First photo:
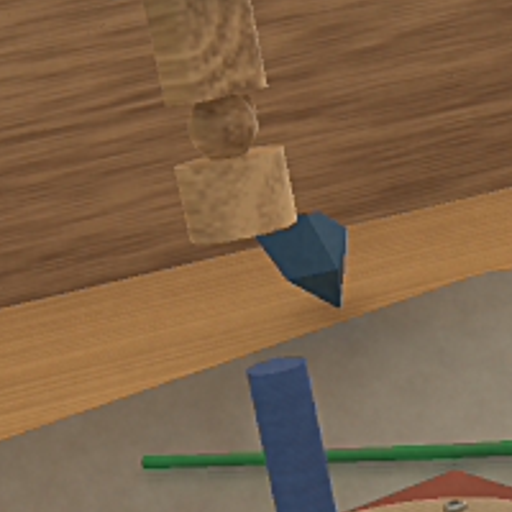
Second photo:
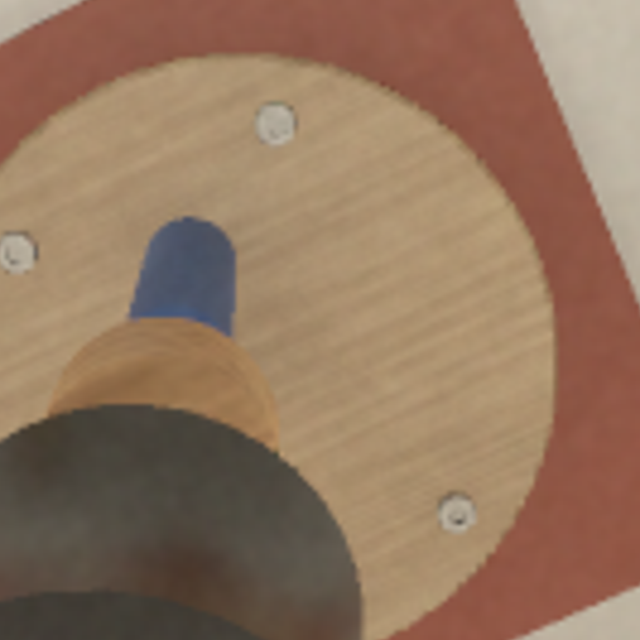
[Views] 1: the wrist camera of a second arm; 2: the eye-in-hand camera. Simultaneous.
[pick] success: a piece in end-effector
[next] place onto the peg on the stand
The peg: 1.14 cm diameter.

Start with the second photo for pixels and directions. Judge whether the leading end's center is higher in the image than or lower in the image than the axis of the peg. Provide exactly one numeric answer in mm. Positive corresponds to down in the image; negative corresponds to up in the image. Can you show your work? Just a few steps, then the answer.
Leading end at (163,429), peg at (174,362)
Gap along the axis ≈ 25.9 mm
Pushed straight on, it lands at (175,355)
Its miss has a component of 6.5 px up in the image
Scale that way ≈ 9.86 px/mm
Offset = 6.5 / 9.86 = 0.7 mm
Final answer: -0.7

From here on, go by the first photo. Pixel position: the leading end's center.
(244,230)

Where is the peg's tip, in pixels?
(275,365)

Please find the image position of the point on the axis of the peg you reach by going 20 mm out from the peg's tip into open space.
(254,261)

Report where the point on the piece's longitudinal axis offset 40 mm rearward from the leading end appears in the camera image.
(197,9)

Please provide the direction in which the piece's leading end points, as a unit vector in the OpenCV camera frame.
[0.20, 0.95, 0.23]

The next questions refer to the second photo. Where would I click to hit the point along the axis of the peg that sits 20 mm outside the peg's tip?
(165,417)

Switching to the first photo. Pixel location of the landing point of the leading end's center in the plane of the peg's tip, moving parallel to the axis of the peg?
(272,365)

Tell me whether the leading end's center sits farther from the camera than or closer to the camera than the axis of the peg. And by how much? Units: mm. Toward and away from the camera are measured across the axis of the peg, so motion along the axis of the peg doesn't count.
farther, 0.1 mm
